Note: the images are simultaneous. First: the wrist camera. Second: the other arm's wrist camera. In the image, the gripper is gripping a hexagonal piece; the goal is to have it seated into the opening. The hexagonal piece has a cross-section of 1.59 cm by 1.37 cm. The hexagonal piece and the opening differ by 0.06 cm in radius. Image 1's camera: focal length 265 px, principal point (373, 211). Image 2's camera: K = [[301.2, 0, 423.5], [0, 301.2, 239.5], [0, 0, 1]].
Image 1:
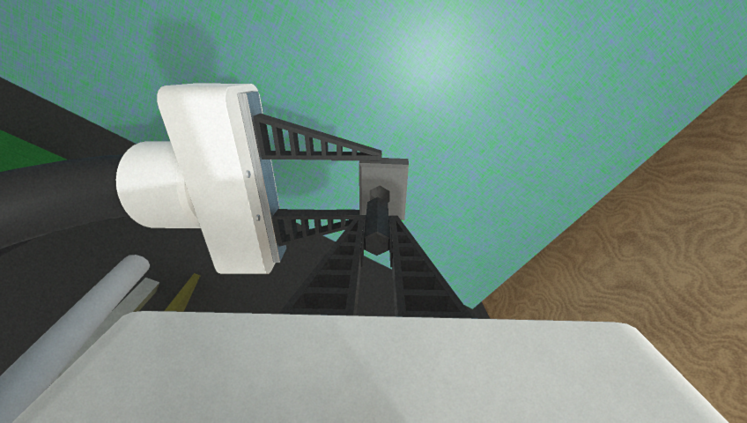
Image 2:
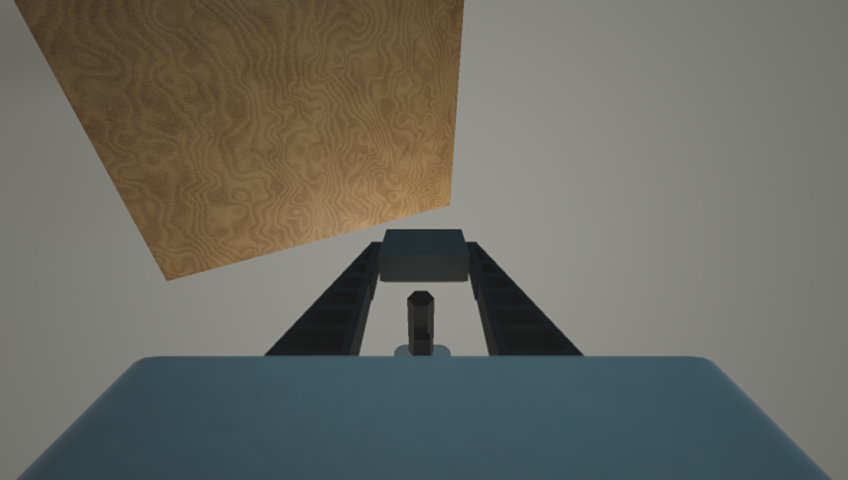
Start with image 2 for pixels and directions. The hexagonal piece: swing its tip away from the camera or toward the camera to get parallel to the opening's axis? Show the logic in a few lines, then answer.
Tip at (420, 296)
20 mm back along its center line: (420, 323)
If it were straight, that would be at (420, 325)
The difference has a component of 1.8 px away from the camera
At about 1.08 px/mm, that's 1.8 / 1.08 = 1.7 mm
Its tail end leans asin(1.7 / 20) = 5° that way, so its tip points toward the camera
=> Away

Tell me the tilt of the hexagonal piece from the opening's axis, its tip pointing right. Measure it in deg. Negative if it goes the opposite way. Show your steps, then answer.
Tip at (420, 296)
20 mm back along its center line: (420, 323)
If it were straight, that would be at (420, 325)
The difference has a component of 0.0 px right
At about 1.66 px/mm, that's 0.0 / 1.66 = 0.0 mm
Its tail end leans asin(0.0 / 20) = 0° that way
=> 0
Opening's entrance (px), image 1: (379, 196)
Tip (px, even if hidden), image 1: (377, 206)
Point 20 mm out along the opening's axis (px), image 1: (377, 208)
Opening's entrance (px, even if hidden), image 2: (420, 270)
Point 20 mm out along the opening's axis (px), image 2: (420, 300)
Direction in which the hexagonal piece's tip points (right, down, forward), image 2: [0.00, -0.89, -0.47]
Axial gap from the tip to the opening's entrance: 17.4 mm
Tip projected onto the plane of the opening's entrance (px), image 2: (420, 270)
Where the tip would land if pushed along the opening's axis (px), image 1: (379, 196)

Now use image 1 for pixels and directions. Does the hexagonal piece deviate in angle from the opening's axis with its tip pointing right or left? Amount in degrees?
Left, 5°

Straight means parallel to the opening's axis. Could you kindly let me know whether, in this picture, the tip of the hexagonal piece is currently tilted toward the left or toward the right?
The tip is tilted toward the left.
